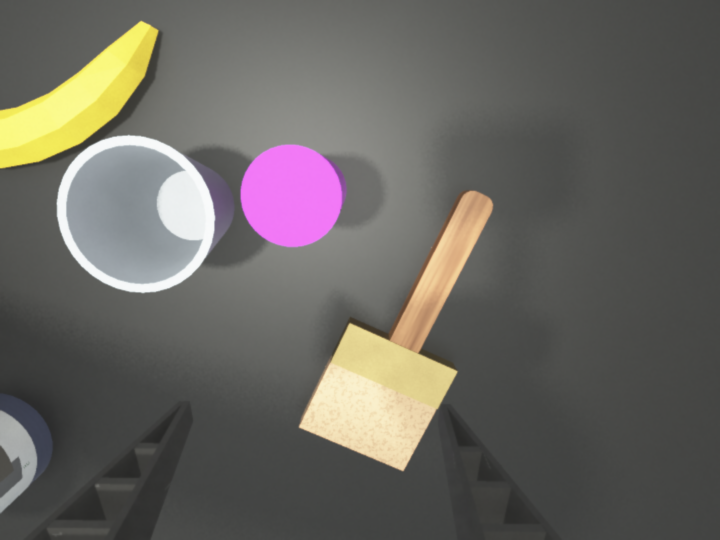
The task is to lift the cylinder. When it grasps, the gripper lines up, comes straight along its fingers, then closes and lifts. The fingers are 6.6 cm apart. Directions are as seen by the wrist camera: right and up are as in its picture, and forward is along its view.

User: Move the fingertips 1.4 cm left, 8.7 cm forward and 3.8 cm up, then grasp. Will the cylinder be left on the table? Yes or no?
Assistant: Yes

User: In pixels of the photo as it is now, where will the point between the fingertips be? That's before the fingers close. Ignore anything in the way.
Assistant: [302, 270]

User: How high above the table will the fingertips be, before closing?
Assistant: 6.1 cm

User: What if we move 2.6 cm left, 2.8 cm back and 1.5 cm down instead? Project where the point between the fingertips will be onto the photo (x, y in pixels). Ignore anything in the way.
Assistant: [180, 521]

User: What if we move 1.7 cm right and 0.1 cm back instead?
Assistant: [379, 413]

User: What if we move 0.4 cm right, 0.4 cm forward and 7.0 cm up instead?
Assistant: [331, 155]
